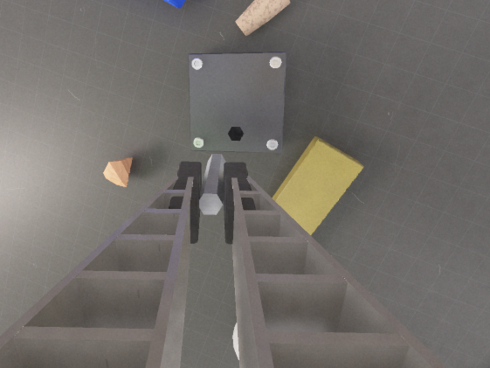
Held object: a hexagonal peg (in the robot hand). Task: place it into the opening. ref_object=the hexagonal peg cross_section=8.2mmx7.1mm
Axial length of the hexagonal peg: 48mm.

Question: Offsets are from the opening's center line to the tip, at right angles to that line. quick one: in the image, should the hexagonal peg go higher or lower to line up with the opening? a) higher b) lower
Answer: a
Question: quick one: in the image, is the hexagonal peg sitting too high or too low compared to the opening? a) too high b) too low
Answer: b
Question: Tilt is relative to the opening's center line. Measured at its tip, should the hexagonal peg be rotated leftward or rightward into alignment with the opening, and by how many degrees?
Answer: Rightward, 6°
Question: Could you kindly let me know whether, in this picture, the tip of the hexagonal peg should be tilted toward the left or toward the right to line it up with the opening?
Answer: The tip should be tilted toward the right.
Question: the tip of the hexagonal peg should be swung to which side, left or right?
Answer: right
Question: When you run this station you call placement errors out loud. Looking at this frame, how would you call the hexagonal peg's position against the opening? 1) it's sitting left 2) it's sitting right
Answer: 1
